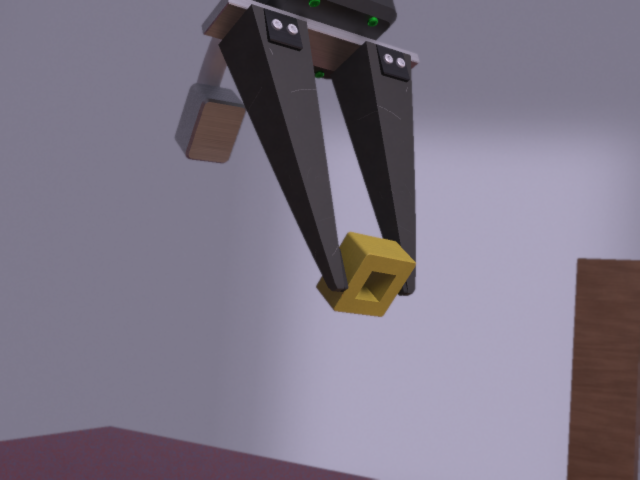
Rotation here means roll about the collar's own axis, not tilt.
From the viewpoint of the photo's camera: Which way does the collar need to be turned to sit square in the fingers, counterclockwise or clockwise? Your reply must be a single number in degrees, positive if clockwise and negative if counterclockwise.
-5
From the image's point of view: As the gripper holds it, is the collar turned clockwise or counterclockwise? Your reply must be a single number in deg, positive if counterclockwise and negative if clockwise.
-5
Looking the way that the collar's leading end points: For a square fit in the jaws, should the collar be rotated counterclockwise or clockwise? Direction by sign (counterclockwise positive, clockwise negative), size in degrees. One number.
-5
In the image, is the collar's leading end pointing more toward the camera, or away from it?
Toward
